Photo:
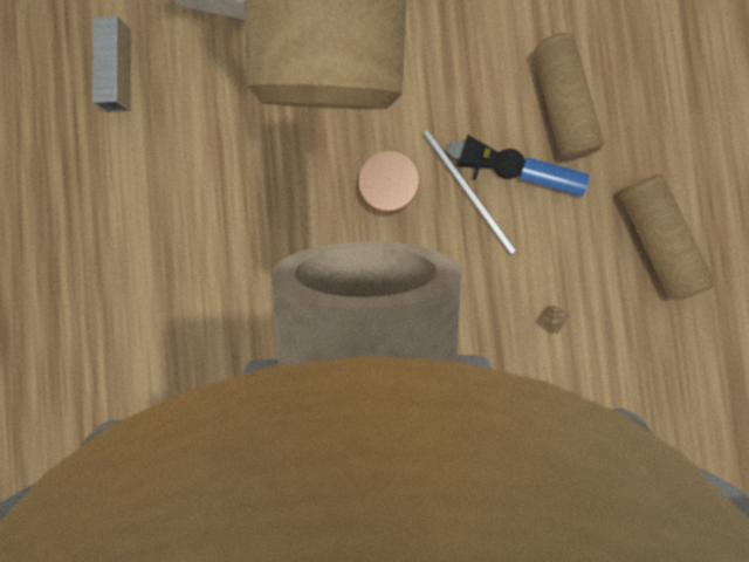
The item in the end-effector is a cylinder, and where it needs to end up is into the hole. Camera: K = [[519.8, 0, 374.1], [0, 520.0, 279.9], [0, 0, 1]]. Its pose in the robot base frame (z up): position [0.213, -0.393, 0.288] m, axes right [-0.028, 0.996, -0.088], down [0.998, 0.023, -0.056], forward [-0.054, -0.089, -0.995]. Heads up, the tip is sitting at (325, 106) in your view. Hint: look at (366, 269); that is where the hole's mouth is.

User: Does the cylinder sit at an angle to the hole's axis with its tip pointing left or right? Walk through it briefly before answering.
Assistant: Tip at (325, 106)
10 mm back along its center line: (326, 29)
If it were straight, that would be at (321, 28)
The difference has a component of 4.0 px right
At about 7.32 px/mm, that's 4.0 / 7.32 = 0.5 mm
Its tail end leans asin(0.5 / 10) = 3° that way, so its tip points left
So: Left
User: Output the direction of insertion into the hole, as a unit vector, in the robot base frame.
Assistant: [0.91, 0.00, -0.42]
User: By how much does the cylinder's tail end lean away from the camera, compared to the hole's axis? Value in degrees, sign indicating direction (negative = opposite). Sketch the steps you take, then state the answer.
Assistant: If it were straight, the cylinder would be seen about 87° from end-on
It's seen about 92° from end-on
Its tail end leans 92 - 87 = 5° away from the camera, so its tip points toward the camera
So: 5
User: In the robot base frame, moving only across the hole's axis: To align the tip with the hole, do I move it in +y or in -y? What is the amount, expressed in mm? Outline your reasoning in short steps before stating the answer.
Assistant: Move right ≈ 5.5 mm, along [-0.06, 0.99, -0.13]
Move away from the camera ≈ 4.8 mm, along [-0.41, -0.15, -0.90]
y: 5.5 × 0.99 + 4.8 × -0.15 = 4.7 mm
So: +y, 4.7 mm
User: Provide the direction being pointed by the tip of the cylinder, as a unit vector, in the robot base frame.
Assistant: [0.94, -0.04, -0.33]
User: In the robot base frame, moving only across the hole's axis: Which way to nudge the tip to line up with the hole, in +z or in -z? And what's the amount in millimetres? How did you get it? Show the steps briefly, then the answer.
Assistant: Move right ≈ 5.5 mm, along [-0.06, 0.99, -0.13]
Move away from the camera ≈ 4.8 mm, along [-0.41, -0.15, -0.90]
z: 5.5 × -0.13 + 4.8 × -0.9 = -5.0 mm
So: -z, 5.0 mm
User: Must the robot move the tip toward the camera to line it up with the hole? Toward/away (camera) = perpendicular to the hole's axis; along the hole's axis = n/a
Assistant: No
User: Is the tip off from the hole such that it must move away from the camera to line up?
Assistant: Yes
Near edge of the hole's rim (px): (369, 297)
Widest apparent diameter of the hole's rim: 142 px
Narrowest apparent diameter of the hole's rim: 49 px
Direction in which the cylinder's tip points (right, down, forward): [-0.04, 0.96, 0.28]
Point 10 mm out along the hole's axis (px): (364, 212)
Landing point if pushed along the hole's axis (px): (332, 280)
